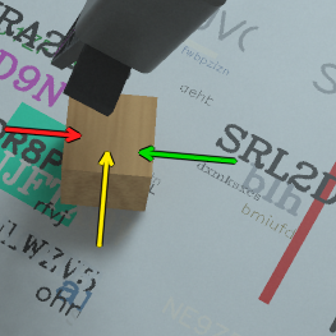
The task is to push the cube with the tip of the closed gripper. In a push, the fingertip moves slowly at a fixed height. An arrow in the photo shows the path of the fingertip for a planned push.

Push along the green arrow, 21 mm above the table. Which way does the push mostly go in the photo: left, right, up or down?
left

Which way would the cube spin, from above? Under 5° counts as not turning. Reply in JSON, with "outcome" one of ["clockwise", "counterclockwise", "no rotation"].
{"outcome": "no rotation"}
